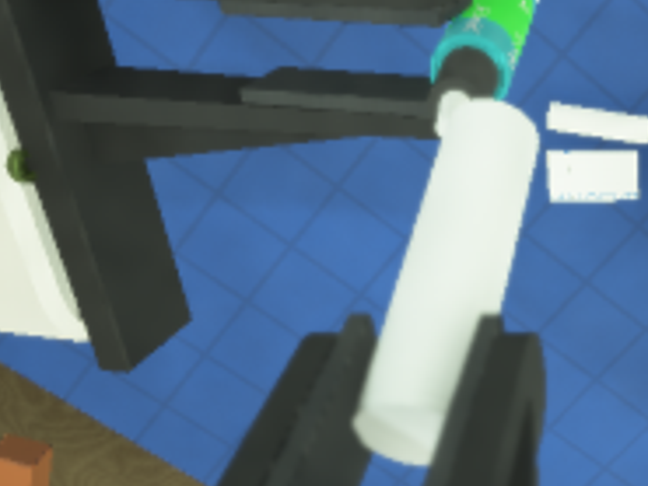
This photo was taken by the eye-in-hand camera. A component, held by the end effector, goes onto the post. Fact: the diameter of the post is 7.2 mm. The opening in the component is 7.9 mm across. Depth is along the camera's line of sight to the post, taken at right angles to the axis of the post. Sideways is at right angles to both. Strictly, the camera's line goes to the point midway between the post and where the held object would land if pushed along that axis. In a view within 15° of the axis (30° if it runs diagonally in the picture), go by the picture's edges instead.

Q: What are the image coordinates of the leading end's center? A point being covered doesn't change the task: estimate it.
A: [493, 133]
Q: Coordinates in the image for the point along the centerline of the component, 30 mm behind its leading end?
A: [433, 352]
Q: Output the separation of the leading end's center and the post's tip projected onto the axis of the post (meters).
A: 0.002 m
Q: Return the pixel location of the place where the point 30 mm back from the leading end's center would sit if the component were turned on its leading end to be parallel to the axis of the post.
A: [452, 258]
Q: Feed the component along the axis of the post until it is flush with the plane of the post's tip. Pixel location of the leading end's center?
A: [495, 127]
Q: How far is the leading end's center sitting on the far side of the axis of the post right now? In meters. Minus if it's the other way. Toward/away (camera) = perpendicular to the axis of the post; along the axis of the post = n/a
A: -0.002
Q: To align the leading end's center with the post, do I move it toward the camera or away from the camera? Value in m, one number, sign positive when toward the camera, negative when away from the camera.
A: -0.002
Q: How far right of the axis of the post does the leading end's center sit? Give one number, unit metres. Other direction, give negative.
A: +0.005
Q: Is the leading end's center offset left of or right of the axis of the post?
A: Right
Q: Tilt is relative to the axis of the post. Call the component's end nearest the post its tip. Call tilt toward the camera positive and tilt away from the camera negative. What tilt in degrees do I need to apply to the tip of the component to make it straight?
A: -21.8°
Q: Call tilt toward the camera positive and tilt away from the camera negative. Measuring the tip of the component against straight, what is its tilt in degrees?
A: +21.8°
